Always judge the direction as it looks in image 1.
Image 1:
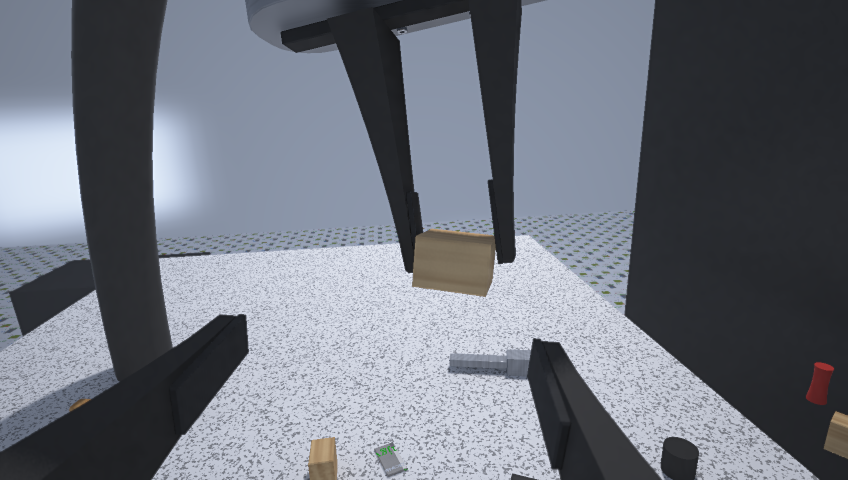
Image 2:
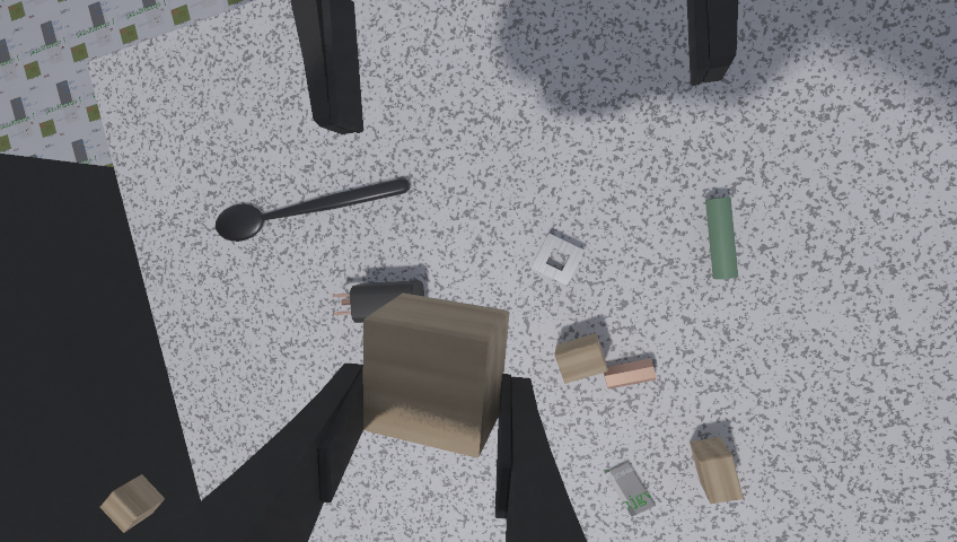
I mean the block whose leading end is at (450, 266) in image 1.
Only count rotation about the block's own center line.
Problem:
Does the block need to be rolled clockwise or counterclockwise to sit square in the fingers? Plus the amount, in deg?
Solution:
counterclockwise, 13°
